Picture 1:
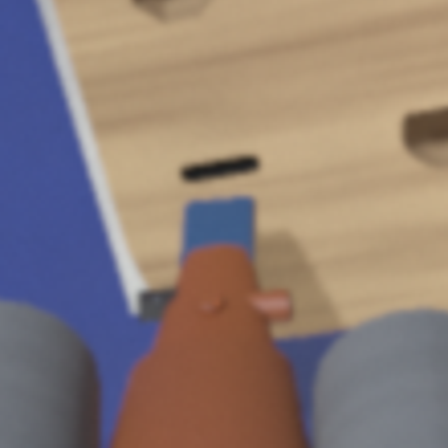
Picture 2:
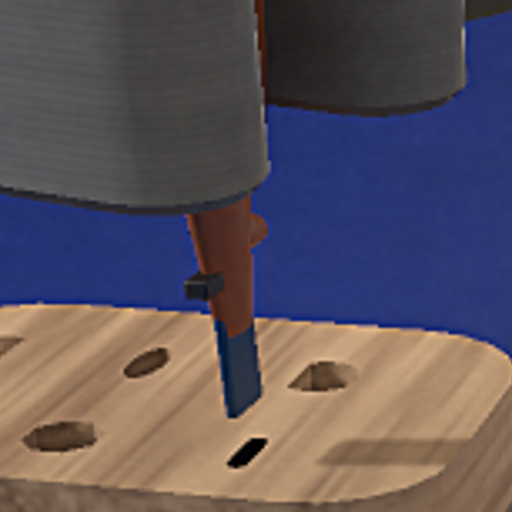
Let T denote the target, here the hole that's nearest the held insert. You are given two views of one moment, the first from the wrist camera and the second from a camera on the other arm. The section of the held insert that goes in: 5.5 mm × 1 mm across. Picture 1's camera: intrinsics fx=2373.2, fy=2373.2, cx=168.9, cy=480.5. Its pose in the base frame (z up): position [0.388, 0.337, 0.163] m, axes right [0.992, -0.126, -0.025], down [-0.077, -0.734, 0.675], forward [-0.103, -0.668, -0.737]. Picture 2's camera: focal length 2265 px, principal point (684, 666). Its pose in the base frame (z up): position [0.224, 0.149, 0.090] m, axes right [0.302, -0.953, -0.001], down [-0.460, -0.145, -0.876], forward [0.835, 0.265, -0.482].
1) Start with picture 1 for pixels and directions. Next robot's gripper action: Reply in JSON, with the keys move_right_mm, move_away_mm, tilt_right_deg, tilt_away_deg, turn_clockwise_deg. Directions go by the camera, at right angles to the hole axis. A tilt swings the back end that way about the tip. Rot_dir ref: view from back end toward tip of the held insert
{"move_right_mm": 0.0, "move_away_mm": -0.2, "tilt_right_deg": 1, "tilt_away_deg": 1, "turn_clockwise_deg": -4}
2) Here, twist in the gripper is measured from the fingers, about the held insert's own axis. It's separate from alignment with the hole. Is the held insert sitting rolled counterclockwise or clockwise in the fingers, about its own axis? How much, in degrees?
9° counterclockwise
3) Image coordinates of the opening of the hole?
(220, 169)
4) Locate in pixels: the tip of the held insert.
(220, 203)
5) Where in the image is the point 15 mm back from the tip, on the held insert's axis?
(213, 328)
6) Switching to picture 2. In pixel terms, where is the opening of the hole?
(247, 452)
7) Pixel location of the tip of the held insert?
(245, 406)
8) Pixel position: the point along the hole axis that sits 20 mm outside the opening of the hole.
(223, 214)
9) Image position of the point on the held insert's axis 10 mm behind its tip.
(229, 288)
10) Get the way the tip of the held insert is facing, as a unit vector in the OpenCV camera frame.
[0.02, 0.87, 0.49]
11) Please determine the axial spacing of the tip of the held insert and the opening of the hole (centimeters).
0.41
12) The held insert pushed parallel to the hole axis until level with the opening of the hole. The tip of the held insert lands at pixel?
(249, 452)
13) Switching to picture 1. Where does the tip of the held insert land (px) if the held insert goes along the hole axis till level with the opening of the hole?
(220, 171)
